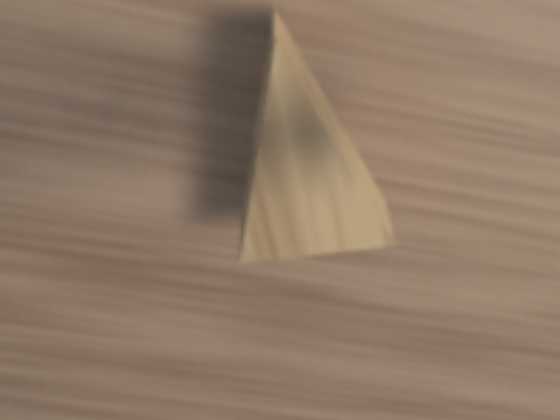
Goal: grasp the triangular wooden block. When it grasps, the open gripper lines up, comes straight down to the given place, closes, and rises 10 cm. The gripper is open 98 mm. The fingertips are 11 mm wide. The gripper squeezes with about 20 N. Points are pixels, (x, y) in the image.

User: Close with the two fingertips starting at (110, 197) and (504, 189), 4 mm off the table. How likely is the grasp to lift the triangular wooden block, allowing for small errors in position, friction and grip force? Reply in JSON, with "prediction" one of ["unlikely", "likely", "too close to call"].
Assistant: {"prediction": "likely"}
